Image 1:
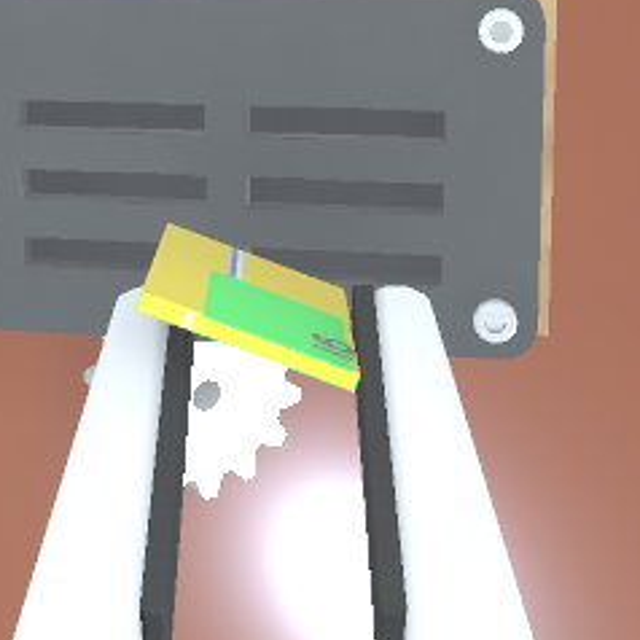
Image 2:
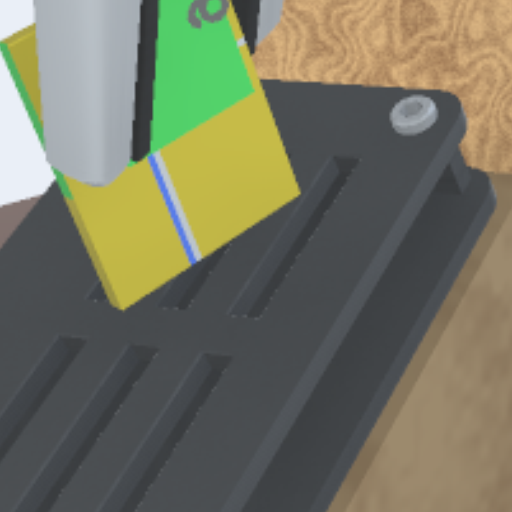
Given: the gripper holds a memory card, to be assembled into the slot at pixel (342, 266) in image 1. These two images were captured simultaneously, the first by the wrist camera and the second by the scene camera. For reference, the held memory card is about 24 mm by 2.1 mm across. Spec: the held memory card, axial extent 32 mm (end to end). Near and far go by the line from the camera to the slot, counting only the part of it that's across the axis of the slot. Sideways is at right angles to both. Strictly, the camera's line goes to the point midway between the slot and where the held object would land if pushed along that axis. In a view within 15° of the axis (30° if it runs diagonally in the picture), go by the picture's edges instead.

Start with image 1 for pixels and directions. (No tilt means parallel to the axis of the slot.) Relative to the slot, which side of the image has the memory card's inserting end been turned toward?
Left
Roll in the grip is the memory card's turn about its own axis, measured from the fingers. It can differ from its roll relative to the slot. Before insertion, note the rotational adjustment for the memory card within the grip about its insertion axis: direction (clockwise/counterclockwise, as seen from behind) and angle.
Counterclockwise, 21°
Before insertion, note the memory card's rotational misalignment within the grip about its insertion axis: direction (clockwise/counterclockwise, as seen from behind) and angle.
Clockwise, 21°
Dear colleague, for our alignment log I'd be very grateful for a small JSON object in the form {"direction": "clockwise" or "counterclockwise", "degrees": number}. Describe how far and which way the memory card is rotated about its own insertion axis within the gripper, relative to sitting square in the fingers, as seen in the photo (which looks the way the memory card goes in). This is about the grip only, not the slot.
{"direction": "clockwise", "degrees": 21}
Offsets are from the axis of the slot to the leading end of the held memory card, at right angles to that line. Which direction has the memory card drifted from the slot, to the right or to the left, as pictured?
It has drifted to the left.
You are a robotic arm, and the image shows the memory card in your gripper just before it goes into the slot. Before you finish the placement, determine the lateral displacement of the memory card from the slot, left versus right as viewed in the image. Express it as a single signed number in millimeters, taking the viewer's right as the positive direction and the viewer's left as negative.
-11 mm
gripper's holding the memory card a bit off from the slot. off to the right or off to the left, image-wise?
to the left
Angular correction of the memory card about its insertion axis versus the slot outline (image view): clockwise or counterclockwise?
counterclockwise
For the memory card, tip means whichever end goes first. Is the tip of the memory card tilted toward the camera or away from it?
away
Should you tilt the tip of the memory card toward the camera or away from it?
toward
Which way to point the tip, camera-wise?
Toward the camera.
